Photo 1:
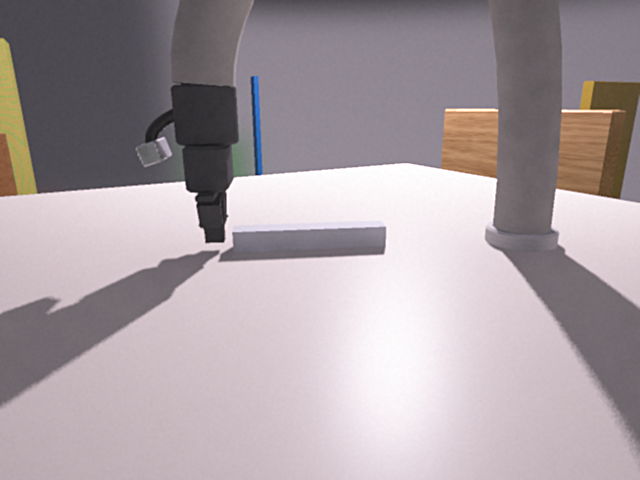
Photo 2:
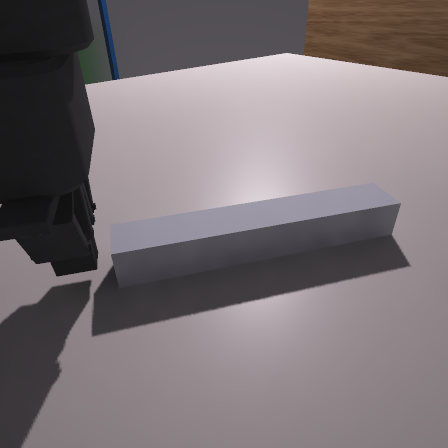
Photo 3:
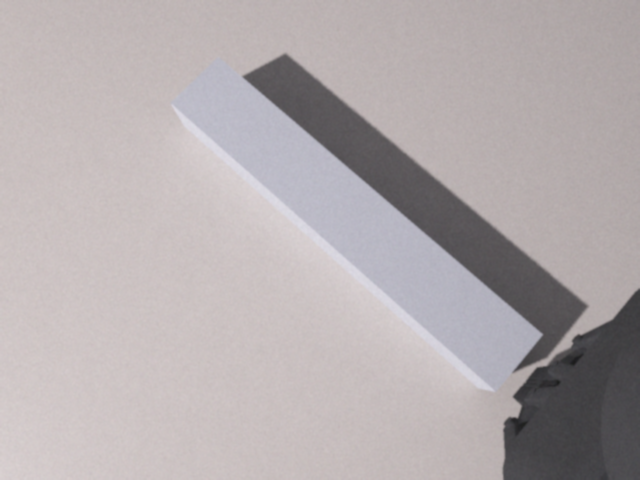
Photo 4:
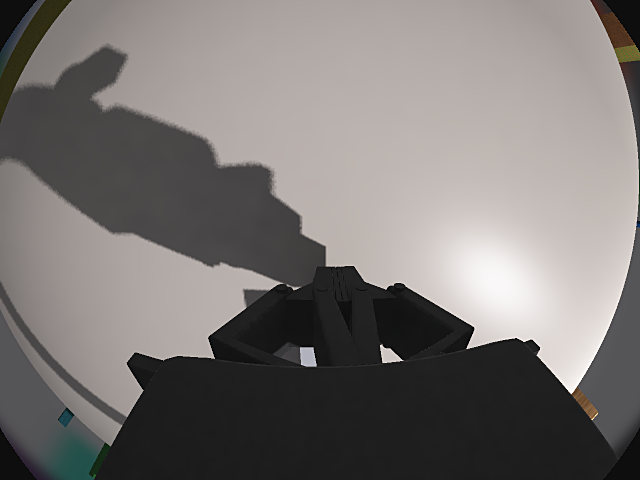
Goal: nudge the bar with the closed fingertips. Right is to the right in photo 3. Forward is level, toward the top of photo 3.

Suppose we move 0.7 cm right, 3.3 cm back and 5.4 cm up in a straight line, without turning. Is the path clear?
Yes
